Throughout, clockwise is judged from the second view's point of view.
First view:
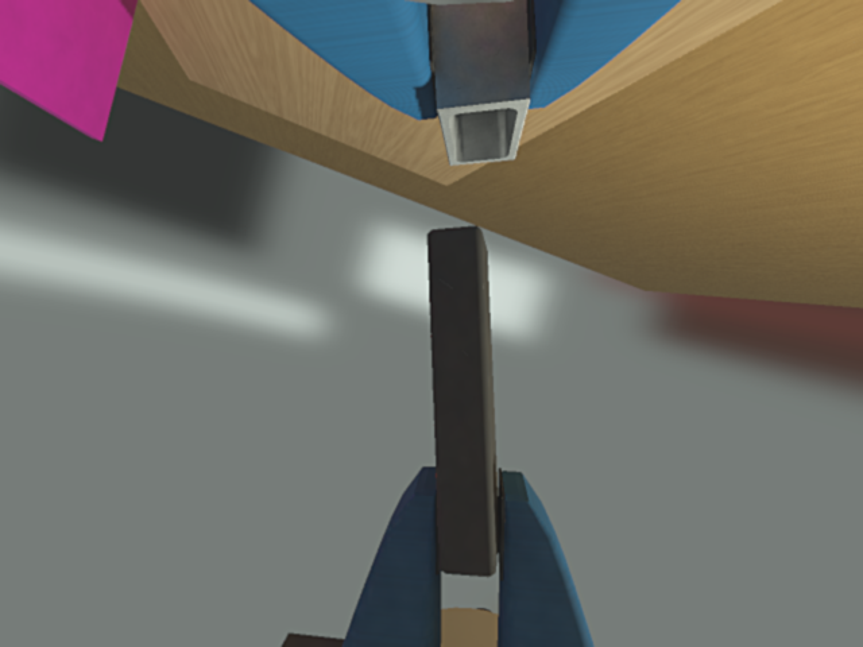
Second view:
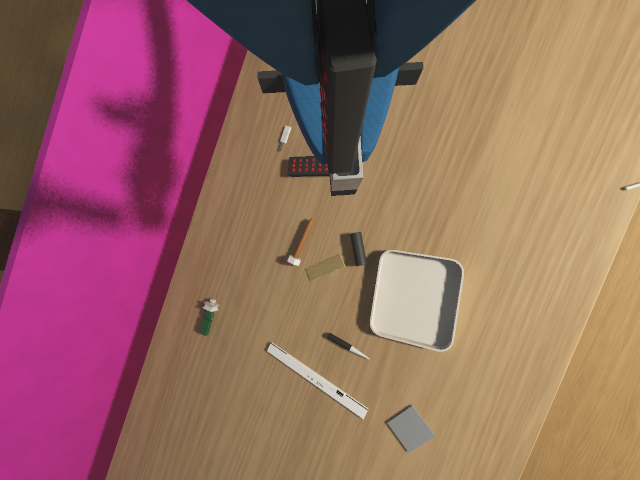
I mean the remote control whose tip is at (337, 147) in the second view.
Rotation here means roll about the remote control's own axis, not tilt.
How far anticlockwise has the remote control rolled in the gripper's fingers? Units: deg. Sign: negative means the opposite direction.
+4
